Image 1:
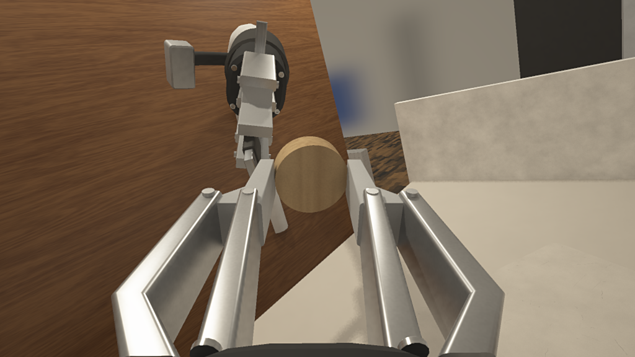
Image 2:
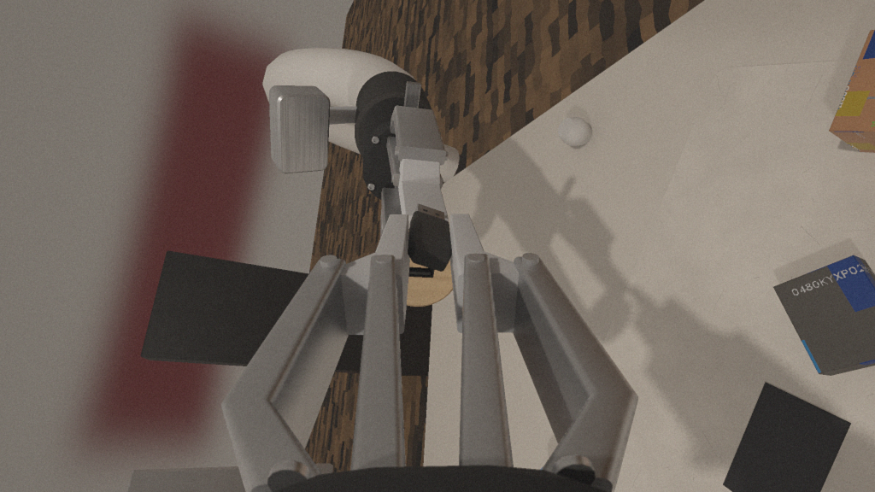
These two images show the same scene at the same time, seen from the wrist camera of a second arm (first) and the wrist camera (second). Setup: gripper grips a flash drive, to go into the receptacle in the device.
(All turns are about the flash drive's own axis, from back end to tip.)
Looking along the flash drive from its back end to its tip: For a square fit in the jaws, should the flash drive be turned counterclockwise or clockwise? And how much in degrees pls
20.5 degrees counterclockwise
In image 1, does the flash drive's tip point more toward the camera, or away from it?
toward
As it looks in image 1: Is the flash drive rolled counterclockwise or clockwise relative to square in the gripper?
counterclockwise
